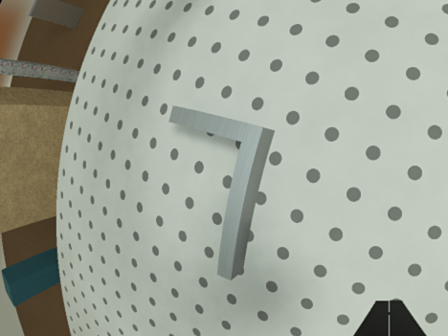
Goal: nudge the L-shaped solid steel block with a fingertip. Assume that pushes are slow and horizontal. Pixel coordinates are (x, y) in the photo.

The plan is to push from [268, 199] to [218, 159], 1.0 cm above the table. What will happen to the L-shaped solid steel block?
It slides along with almost no turn.
